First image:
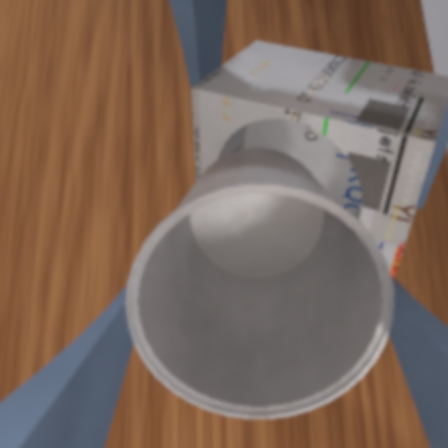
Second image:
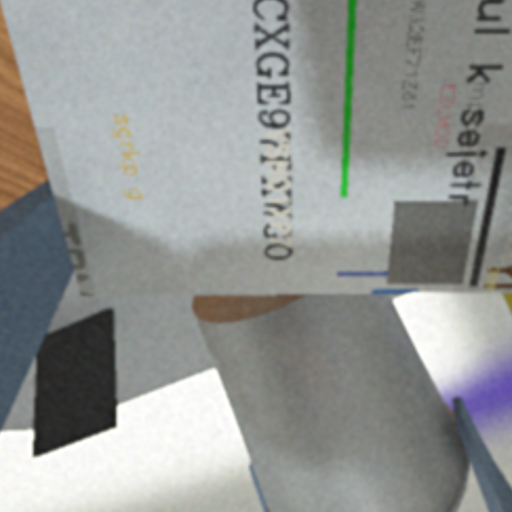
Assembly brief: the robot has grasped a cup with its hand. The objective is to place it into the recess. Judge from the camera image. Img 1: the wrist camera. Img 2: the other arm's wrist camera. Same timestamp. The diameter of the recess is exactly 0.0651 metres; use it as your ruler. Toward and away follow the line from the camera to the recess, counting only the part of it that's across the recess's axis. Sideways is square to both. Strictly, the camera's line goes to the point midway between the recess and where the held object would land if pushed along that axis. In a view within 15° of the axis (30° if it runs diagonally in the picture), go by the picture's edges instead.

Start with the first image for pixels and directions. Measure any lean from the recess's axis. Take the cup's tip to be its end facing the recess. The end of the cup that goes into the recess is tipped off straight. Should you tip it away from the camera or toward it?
toward
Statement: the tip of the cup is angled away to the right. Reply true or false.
false
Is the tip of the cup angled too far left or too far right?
Too far left
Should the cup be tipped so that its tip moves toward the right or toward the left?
Its tip should move toward the right.
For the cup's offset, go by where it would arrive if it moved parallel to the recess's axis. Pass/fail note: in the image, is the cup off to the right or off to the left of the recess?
Off to the left
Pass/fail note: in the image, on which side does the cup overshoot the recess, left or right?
Left
